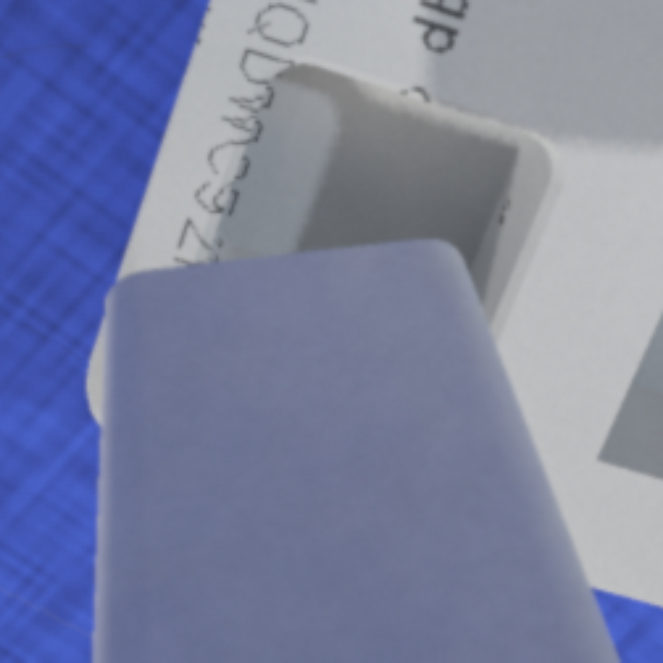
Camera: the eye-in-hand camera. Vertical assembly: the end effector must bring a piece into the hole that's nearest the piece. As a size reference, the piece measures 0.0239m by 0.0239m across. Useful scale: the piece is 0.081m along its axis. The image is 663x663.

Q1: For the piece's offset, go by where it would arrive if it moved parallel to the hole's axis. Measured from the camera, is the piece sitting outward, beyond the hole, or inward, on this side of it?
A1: Outward
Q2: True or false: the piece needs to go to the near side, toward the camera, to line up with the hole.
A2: True
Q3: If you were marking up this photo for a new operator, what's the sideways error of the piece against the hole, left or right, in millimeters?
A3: Left, 5.2 mm
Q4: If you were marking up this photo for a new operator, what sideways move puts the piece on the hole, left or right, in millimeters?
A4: Right, 5.2 mm
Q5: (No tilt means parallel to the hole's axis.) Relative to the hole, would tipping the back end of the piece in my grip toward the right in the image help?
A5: No
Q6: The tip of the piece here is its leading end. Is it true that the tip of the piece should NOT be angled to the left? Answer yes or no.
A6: yes
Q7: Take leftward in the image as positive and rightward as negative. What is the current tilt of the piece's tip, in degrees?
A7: 9°
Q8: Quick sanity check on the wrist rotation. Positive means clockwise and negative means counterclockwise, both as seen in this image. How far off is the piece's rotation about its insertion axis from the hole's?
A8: -22°
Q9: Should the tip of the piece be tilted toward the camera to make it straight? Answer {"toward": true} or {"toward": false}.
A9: {"toward": false}
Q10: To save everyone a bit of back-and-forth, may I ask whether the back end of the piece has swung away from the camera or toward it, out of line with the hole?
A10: Away
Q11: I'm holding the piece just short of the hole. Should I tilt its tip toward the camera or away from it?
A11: Away from the camera.
